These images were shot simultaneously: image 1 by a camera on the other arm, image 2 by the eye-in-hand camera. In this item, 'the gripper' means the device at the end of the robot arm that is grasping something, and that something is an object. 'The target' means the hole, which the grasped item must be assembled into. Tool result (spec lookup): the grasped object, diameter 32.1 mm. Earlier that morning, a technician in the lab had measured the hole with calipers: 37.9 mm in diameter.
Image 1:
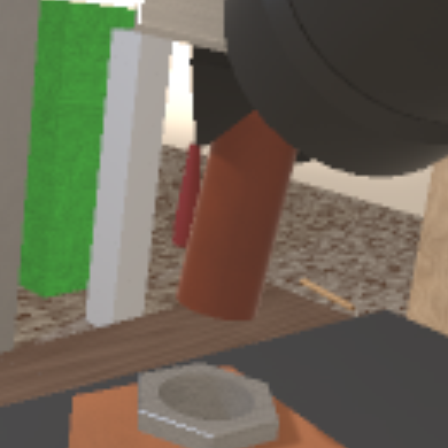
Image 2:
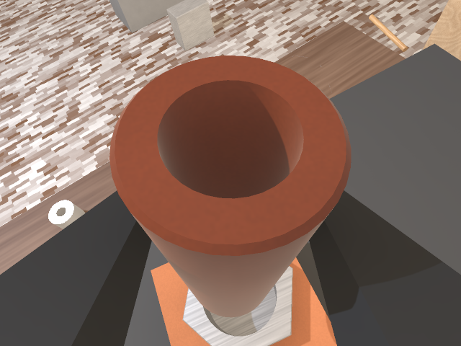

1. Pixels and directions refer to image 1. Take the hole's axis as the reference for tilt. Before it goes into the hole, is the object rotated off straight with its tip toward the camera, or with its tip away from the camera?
It's rotated with its tip toward the camera.

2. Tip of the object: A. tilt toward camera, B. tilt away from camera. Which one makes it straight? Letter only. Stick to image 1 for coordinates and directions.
B

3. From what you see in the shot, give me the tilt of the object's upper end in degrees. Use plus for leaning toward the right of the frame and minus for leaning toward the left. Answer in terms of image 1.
6°

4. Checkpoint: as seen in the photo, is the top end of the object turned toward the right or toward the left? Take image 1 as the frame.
right

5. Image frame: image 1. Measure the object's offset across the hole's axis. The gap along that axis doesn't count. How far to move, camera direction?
2.7 mm toward the camera.

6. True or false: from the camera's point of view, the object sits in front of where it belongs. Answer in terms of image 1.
False

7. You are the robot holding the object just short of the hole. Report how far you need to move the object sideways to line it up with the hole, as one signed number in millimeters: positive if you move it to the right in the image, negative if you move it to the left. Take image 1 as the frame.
+0.8 mm

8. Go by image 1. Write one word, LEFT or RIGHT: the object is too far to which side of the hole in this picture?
LEFT

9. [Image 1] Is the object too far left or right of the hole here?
left
